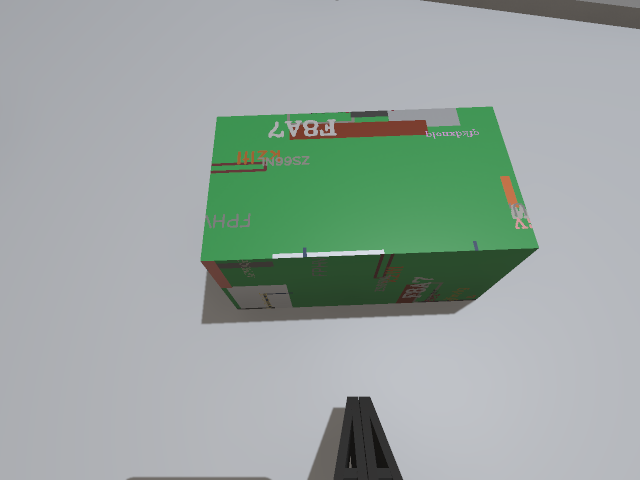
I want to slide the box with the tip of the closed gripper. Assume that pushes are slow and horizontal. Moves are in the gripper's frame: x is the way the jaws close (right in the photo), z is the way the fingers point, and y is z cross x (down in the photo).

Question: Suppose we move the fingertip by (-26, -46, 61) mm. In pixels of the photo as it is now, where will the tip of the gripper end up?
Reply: (284, 204)

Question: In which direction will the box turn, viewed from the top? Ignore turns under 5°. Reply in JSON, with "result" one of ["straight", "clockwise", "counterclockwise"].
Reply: {"result": "clockwise"}

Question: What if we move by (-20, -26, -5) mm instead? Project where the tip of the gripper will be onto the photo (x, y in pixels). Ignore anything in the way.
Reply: (287, 362)
